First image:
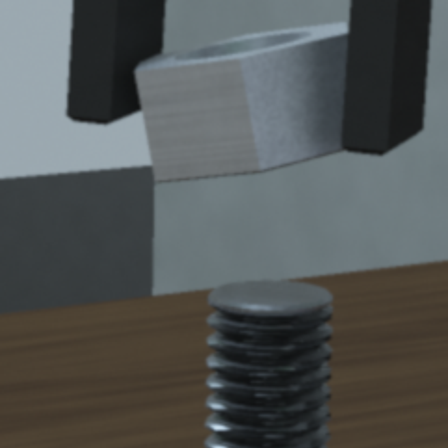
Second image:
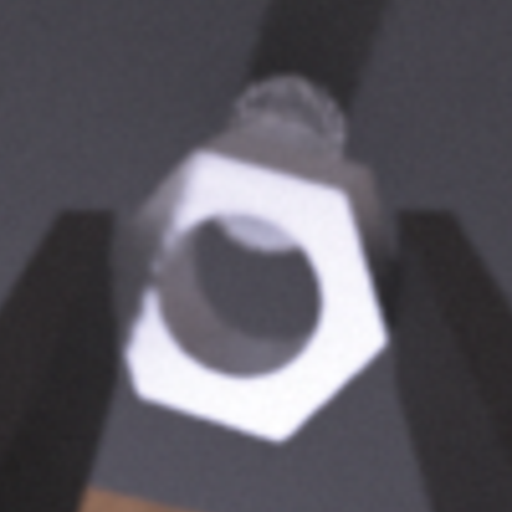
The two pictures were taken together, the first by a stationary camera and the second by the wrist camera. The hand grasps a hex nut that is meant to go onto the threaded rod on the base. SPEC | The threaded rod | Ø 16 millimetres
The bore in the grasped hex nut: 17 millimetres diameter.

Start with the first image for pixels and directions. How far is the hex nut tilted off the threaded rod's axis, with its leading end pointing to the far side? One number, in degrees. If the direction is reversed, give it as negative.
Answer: -2
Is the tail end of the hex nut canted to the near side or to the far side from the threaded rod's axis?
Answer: far side
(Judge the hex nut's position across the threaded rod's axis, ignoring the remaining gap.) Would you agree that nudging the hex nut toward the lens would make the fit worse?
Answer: Yes
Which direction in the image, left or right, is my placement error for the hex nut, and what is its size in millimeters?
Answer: Left, 1 mm
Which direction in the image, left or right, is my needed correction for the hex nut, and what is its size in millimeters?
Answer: Right, 1 mm
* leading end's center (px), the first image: (263, 155)
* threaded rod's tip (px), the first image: (270, 292)
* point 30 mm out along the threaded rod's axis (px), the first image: (276, 52)
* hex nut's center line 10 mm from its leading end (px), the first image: (248, 75)
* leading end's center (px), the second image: (271, 263)
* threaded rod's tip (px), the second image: (275, 186)
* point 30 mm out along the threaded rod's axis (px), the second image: (265, 240)
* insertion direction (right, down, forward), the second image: [0.04, -0.25, 0.97]
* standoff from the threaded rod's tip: 18 mm
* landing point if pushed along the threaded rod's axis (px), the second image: (276, 229)
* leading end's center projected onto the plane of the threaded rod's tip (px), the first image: (259, 301)
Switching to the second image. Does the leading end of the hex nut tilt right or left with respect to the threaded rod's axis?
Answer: right
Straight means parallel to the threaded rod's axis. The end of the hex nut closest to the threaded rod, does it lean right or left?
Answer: It leans right.
